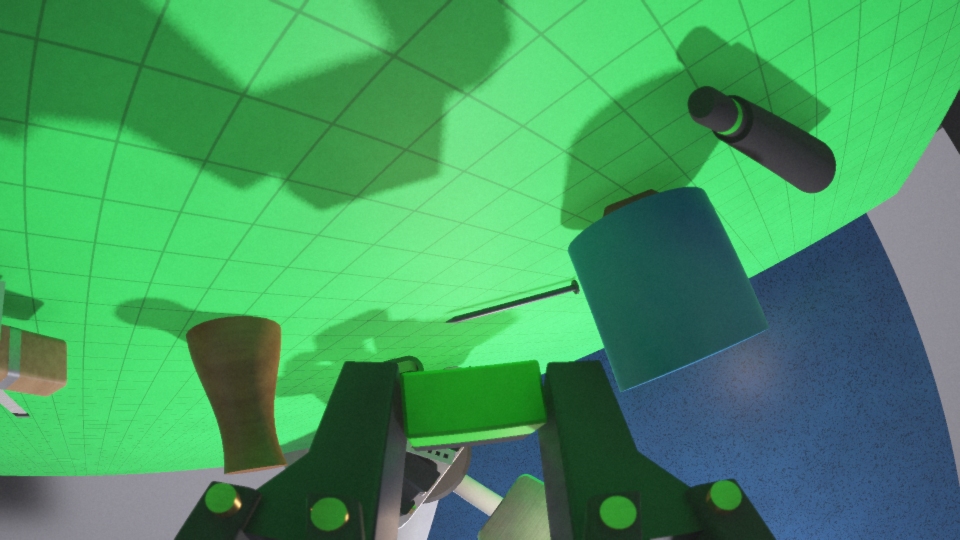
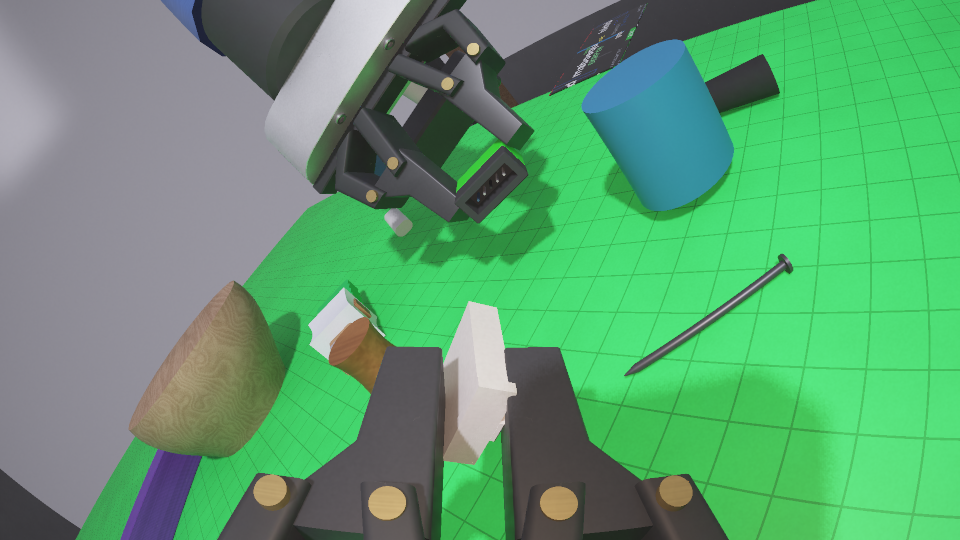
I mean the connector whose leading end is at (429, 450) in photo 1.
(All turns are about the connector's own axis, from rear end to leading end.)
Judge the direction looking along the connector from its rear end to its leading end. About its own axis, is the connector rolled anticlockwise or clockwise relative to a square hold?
Clockwise

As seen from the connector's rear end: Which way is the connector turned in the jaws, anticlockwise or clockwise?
Clockwise

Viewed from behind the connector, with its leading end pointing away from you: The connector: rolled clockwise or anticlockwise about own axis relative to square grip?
Clockwise

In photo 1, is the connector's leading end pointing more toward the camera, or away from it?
Toward
